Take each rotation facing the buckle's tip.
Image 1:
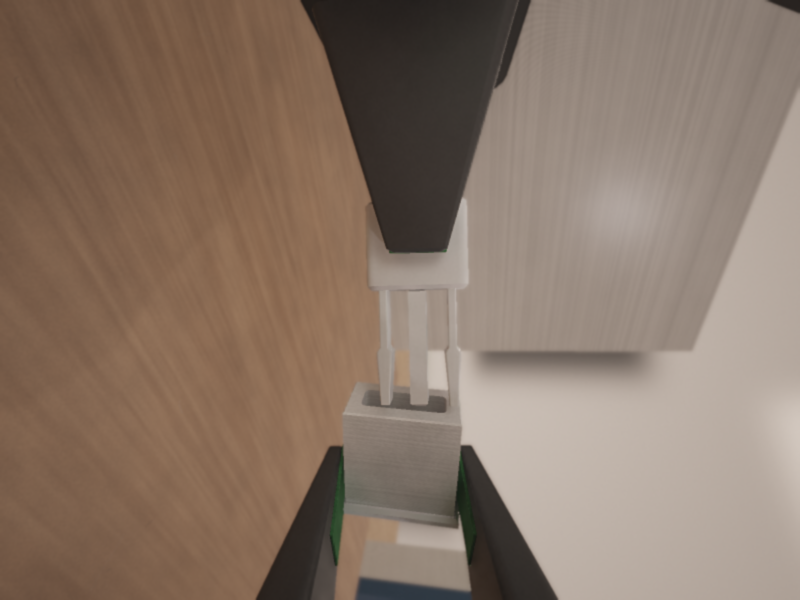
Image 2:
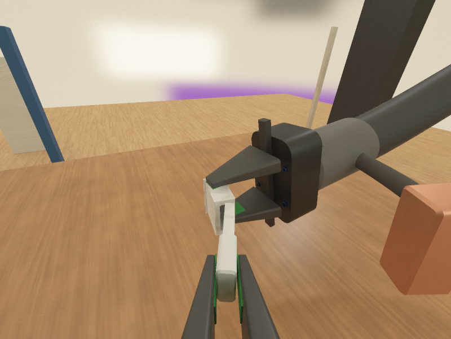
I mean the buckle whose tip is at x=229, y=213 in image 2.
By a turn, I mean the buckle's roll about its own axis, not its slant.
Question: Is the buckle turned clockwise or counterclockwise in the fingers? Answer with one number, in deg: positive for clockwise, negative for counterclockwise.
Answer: -0.1

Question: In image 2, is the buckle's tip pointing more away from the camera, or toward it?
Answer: Away
